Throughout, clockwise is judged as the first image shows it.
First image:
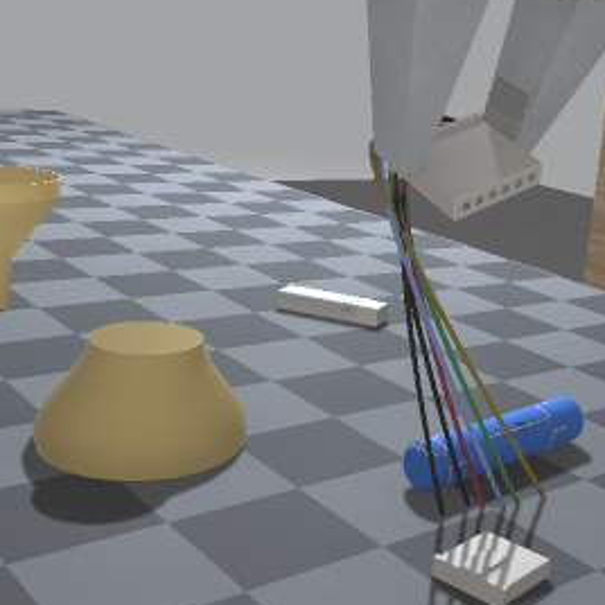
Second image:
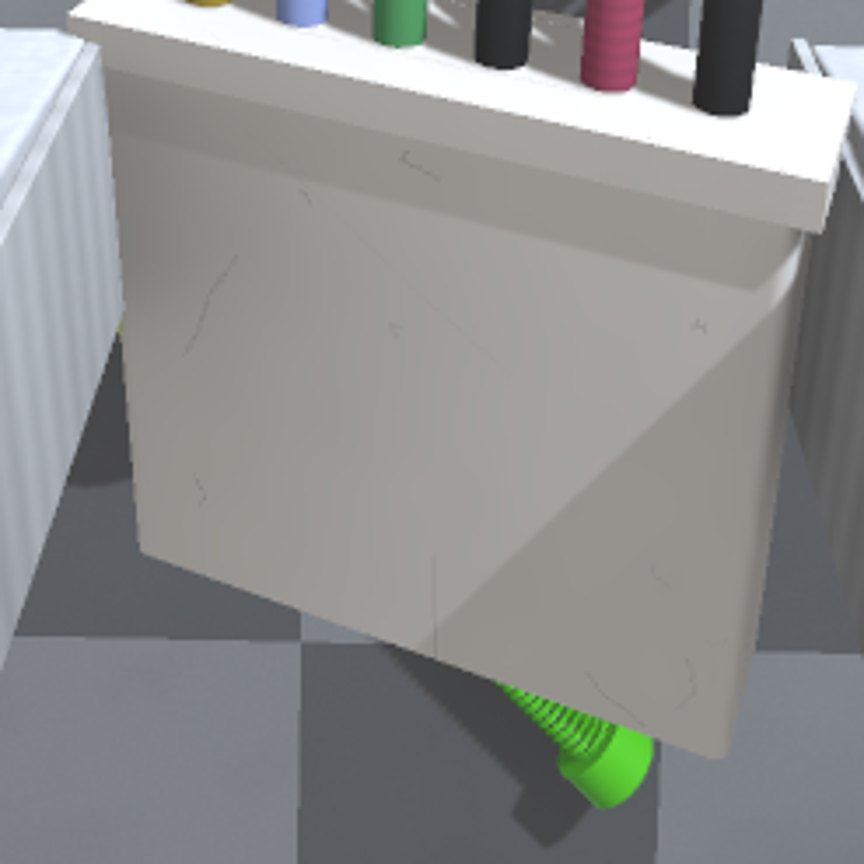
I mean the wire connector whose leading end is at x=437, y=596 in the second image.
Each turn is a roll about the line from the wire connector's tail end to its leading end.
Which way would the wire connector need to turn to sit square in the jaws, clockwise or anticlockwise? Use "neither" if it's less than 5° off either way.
clockwise
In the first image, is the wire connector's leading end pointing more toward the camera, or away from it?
toward
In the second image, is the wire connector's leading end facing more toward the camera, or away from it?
away
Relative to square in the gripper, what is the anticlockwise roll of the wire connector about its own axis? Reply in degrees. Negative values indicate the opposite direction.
22
